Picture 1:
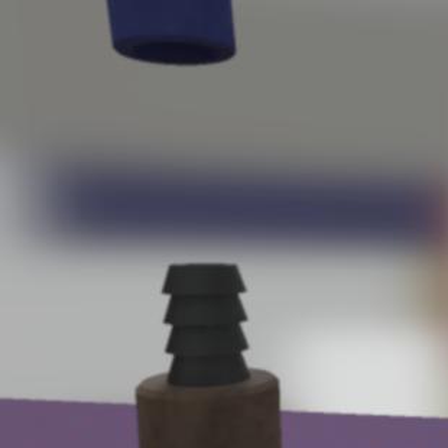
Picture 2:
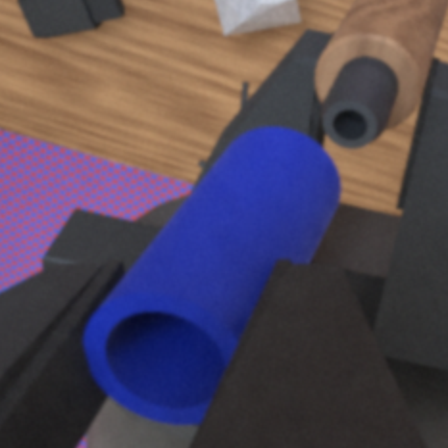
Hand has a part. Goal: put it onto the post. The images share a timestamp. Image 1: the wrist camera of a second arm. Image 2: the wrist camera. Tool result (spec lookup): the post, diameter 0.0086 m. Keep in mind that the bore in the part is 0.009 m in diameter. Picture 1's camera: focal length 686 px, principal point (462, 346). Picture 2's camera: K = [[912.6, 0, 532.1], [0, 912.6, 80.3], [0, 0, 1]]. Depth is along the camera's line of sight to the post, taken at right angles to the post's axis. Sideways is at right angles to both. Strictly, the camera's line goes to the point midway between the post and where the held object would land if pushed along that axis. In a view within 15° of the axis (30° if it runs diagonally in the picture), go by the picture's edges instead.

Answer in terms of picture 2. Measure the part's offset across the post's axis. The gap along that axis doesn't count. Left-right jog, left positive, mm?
-4.1 mm
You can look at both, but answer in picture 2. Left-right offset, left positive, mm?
4.1 mm
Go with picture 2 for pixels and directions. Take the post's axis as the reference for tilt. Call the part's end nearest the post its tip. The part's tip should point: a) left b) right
a
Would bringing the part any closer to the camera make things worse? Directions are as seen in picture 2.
Yes
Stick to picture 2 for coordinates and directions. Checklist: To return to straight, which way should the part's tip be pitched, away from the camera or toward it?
The tip should be pitched 2° away from the camera.
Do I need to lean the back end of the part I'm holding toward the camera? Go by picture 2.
Yes.
